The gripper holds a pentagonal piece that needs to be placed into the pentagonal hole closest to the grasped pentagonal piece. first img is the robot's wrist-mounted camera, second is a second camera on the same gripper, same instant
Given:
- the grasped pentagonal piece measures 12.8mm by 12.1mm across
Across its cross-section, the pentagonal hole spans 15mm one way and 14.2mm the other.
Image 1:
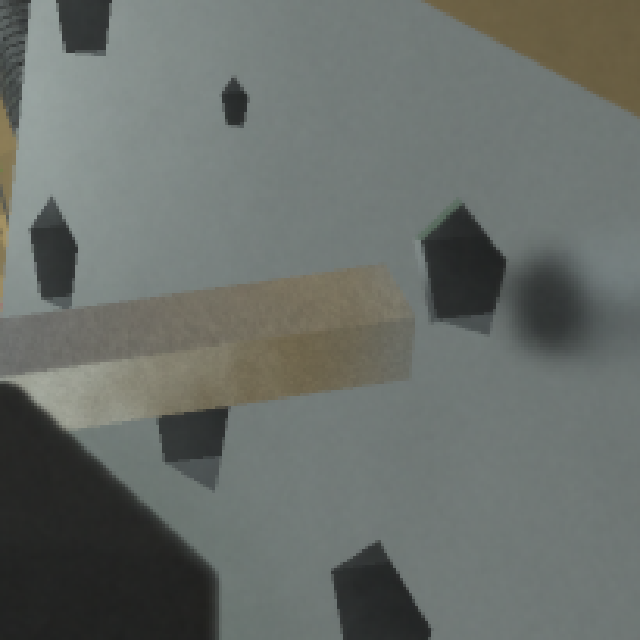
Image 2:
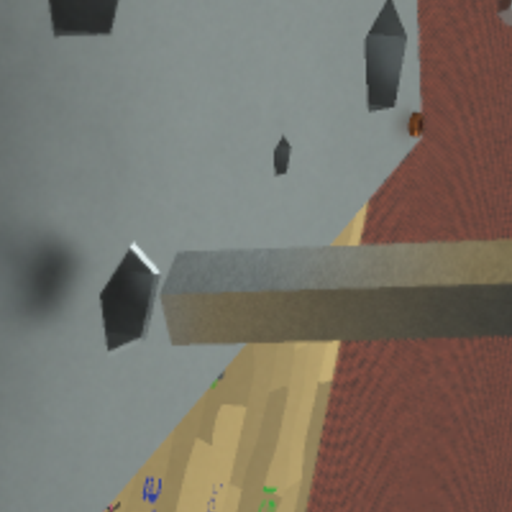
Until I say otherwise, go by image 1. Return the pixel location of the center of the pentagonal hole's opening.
[458, 272]
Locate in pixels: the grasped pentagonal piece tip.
[389, 322]
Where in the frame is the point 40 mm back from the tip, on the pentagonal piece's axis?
[34, 374]
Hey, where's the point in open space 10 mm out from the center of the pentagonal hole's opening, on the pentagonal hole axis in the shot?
[378, 281]
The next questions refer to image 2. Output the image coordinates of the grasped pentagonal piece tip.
[181, 299]
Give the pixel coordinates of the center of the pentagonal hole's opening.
[130, 301]
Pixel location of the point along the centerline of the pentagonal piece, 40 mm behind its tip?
[463, 290]
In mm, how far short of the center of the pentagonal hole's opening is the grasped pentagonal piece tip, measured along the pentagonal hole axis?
10.0 mm
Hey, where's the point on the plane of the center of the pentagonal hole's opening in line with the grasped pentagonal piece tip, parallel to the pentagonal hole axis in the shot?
[115, 290]
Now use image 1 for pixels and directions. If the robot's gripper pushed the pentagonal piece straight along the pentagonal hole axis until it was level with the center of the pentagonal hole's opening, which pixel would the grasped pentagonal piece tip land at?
[469, 313]
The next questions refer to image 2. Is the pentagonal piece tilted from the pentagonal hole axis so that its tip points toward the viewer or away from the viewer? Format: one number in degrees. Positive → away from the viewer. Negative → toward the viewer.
-2
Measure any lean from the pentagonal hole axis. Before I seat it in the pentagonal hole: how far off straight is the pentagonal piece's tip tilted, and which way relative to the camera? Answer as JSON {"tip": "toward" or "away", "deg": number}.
{"tip": "toward", "deg": 2}
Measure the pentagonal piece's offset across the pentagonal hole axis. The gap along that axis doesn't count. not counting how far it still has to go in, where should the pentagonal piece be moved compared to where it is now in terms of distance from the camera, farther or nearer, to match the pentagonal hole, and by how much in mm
farther, 4.6 mm
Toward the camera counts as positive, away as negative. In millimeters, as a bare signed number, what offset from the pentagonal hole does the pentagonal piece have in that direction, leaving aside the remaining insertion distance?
4.6
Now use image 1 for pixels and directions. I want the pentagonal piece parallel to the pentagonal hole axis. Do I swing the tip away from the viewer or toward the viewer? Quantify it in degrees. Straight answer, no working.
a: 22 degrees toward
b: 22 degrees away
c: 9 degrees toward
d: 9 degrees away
d
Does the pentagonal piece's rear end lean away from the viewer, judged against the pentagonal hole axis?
Yes
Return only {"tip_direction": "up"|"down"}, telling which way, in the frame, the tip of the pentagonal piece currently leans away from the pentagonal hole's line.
{"tip_direction": "up"}
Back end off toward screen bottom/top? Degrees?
Toward screen bottom, 2°
